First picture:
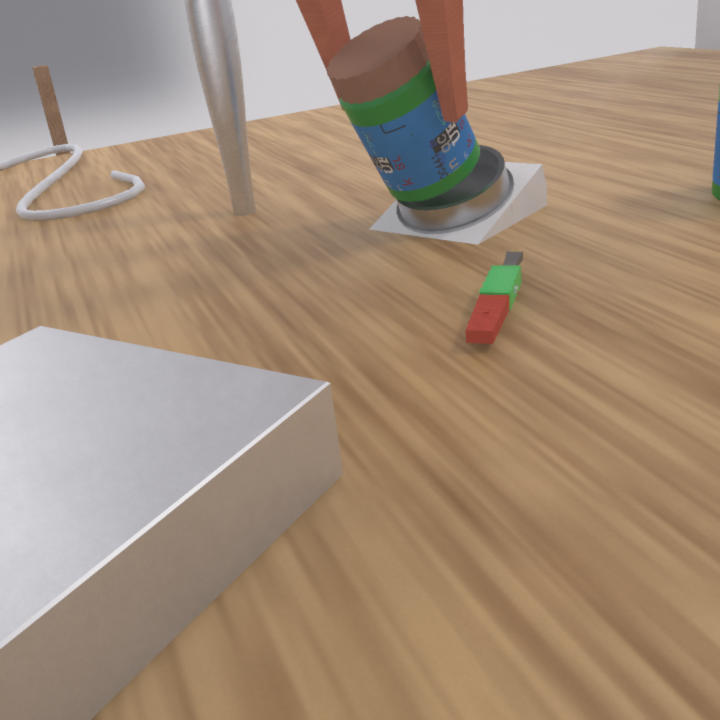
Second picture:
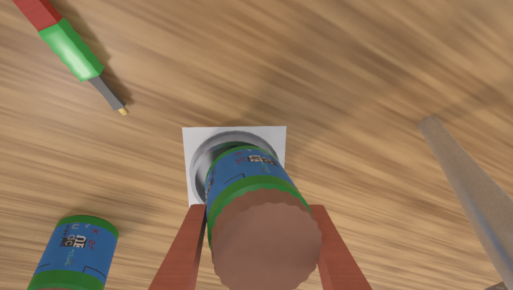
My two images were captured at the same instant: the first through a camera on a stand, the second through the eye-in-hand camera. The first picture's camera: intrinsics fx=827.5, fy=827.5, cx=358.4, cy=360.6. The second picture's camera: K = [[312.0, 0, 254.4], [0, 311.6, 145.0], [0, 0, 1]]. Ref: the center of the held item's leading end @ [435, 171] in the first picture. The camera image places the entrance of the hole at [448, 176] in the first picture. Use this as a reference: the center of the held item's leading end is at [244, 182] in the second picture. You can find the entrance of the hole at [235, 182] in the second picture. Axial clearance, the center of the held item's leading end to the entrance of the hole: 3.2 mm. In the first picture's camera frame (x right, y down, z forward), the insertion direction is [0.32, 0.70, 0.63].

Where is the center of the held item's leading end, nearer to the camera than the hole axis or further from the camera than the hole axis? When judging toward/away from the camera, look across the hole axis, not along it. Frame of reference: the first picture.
further

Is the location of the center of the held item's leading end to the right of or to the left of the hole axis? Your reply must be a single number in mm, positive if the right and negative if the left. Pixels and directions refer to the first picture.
-5.2

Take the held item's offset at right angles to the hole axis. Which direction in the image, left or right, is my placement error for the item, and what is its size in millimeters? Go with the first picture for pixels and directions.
Left, 5.2 mm

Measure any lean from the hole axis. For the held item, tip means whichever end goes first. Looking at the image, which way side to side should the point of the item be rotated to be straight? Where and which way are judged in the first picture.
Left
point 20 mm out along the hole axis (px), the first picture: [437, 138]
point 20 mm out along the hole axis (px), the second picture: [236, 201]
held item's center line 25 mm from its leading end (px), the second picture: [251, 202]
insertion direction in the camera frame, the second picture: [-0.07, -0.40, 0.91]
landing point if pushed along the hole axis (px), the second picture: [244, 179]
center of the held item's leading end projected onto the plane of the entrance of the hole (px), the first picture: [437, 177]

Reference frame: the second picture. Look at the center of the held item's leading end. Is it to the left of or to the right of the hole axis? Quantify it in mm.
5.4 mm right

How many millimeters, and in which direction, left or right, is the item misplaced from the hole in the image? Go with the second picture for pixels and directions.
5.4 mm, right

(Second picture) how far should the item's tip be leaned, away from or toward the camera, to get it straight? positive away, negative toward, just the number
-6°

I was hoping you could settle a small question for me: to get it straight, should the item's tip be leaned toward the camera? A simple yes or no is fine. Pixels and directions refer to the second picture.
Yes
